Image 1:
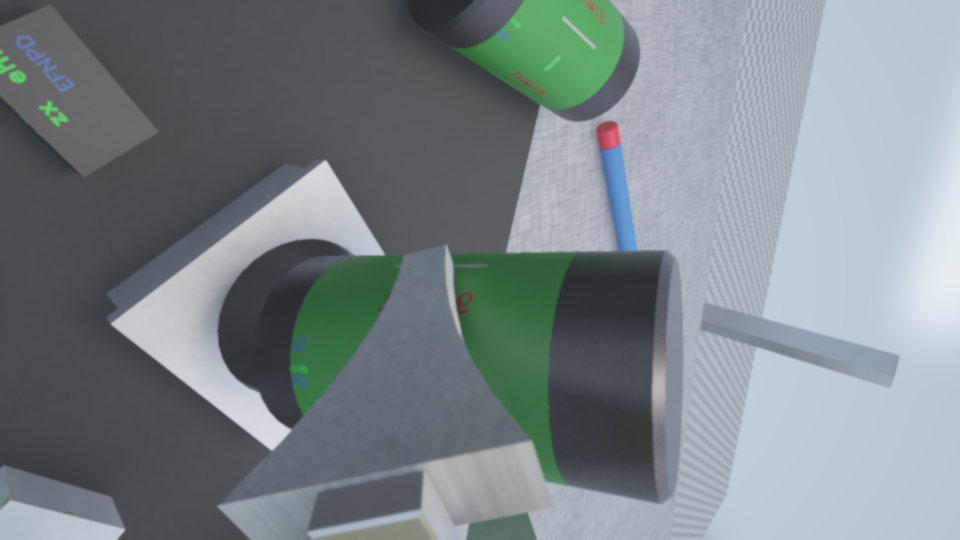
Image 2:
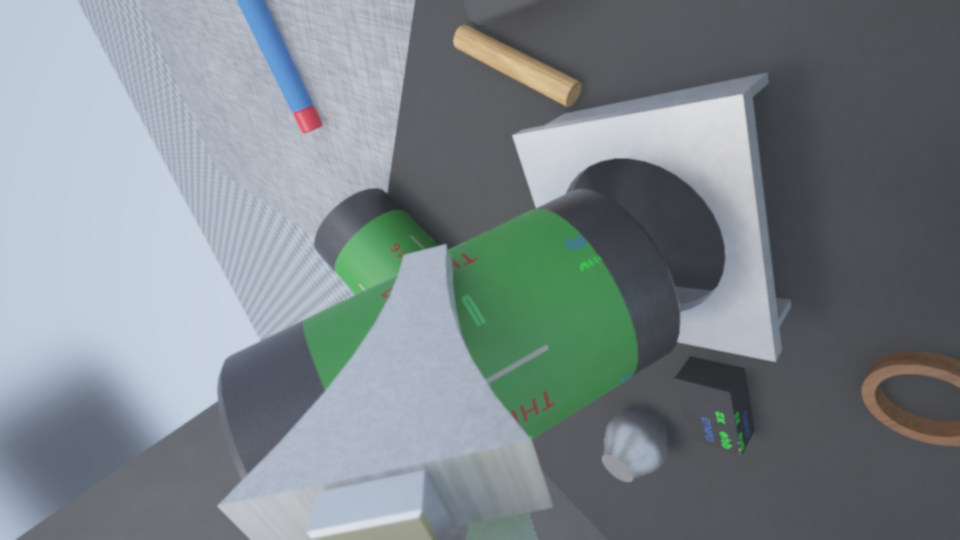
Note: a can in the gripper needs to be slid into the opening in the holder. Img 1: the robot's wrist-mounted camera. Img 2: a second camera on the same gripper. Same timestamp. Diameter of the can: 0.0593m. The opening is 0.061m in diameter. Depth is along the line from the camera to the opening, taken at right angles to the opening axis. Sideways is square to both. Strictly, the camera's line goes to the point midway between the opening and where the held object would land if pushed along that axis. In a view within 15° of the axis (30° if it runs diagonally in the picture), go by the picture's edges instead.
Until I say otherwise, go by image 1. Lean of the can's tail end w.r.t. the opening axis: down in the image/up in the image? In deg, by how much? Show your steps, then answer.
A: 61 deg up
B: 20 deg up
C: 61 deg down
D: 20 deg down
Leading end at (323, 342)
50 mm back along its center line: (450, 353)
If it were straight, that would be at (416, 402)
The difference has a component of 60.5 px up in the image
At about 3.58 px/mm, that's 60.5 / 3.58 = 16.9 mm
Its tail end leans asin(16.9 / 50) = 20° that way, so its leading end points down in the image
So: B

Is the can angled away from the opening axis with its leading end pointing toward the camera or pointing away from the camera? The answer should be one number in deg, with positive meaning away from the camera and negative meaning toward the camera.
-6

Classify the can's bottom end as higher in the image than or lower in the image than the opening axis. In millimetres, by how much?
3.6 mm lower

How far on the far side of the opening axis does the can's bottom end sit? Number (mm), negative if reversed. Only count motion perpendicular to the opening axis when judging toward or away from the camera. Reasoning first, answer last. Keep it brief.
Image 1: leading end at (323, 342), opening at (305, 318)
Image 2: leading end at (614, 272), opening at (634, 241)
Let g be the gap along the axis, d the offset away from image 1's camera, and s the offset downward in image 1
s ≈ 3.6 mm
In image 1 it looks 9.5 mm out along the axis: 0.56 g + 0.83 d - 0.01 s = 9.5
In image 2 it looks 11.3 mm out along the axis: 0.67 g - 0.33 d - 0.66 s = 11.3
Solving: g = 19.6 mm, d = -1.7 mm
So: -1.7
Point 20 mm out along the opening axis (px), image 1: (333, 335)
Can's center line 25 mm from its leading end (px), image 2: (550, 308)
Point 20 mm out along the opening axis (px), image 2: (603, 270)
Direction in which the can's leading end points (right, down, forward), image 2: [0.87, -0.44, 0.25]
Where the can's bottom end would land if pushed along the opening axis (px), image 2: (644, 243)
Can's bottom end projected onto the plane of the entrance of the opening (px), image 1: (296, 324)

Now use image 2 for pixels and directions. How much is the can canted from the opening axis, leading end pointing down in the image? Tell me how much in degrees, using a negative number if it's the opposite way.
14

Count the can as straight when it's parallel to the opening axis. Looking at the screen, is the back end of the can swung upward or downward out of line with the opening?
upward
